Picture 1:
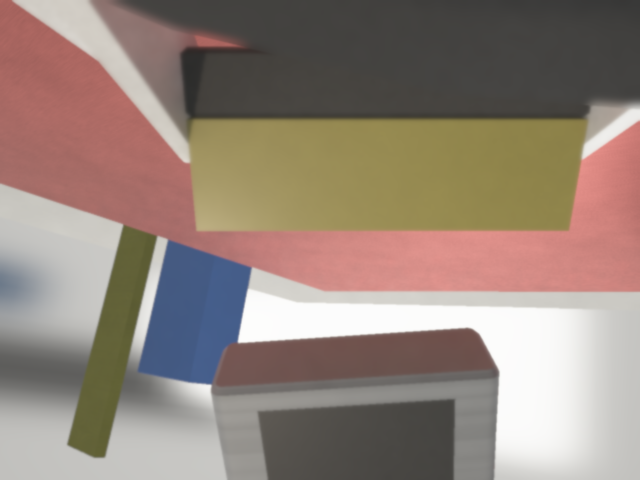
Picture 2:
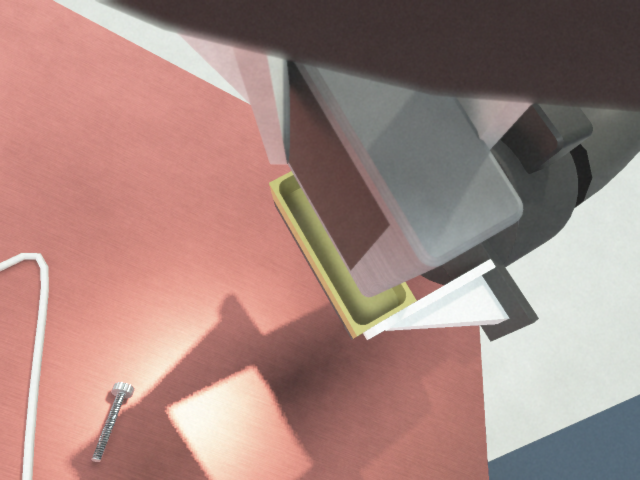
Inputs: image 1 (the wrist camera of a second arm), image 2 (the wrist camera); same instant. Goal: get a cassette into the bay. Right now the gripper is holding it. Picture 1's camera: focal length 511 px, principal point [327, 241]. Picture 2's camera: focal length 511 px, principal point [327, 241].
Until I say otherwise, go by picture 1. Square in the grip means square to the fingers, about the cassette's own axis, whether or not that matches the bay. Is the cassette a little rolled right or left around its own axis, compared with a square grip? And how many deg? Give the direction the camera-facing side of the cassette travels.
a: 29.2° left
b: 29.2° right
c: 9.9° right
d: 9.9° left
a
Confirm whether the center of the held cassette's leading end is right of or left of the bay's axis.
Left
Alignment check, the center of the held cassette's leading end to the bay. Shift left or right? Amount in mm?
3.8 mm right
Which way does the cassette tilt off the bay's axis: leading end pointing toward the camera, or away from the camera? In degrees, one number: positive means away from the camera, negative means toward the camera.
-0.6
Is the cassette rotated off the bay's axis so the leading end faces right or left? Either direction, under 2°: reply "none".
Left
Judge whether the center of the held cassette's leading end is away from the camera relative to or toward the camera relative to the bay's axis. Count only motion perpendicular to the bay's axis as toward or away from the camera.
Toward
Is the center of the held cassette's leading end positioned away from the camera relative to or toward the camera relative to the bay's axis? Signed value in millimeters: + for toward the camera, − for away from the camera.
1.8
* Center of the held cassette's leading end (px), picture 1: [352, 355]
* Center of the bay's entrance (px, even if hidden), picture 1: [376, 209]
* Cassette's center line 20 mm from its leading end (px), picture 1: [357, 436]
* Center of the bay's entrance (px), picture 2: [341, 240]
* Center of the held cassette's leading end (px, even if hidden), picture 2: [343, 200]
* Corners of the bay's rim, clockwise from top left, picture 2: [274, 184], [324, 158], [410, 299], [358, 329]
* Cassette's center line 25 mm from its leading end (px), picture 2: [352, 173]
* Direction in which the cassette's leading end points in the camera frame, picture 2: [-0.05, 0.17, 0.98]
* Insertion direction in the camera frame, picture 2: [-0.02, 0.24, 0.97]
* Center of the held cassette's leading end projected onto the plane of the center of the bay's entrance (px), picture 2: [338, 228]
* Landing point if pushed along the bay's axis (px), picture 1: [354, 212]
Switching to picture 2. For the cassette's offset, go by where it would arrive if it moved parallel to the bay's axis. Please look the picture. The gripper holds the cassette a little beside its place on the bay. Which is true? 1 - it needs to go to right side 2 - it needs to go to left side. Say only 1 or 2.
1
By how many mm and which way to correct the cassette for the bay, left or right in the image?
0.7 mm right
